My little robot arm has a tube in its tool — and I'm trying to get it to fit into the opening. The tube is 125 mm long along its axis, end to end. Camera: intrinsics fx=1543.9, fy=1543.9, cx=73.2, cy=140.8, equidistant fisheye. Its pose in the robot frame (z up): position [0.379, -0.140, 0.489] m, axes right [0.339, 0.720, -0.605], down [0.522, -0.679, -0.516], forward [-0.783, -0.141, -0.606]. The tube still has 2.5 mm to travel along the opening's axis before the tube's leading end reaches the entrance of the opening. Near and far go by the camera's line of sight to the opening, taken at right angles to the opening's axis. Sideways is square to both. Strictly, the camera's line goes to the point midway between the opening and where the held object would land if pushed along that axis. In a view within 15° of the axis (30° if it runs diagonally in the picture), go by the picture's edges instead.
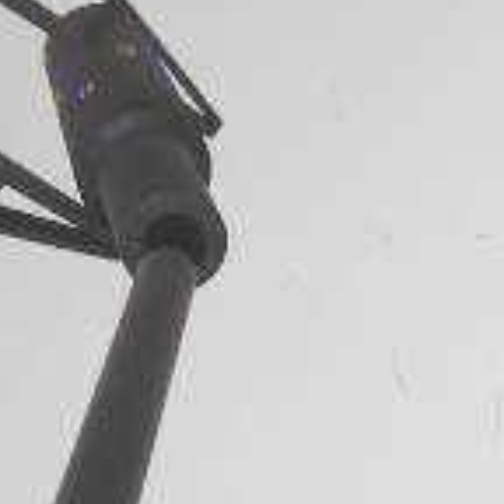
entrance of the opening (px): (174, 245)
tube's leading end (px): (167, 275)
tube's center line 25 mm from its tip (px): (145, 345)
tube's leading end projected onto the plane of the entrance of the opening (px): (164, 269)

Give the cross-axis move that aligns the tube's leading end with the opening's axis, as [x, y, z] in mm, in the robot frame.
[-0.7, 3.6, 1.7]

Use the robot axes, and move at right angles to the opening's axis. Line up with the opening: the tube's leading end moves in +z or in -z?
+z

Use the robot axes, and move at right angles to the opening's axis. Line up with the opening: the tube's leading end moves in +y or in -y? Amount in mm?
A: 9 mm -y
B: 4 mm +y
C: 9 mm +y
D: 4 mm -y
B

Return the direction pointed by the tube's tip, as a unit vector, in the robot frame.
[-0.83, 0.18, -0.53]

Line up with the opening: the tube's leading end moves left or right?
right

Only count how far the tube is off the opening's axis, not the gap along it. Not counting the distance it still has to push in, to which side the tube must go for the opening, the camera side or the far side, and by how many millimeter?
To the camera side, 3 mm.

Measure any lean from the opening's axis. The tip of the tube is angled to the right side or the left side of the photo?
It is angled to the right side.

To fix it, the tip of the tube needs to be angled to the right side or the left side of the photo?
It needs to be angled to the left side.
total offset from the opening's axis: 4 mm
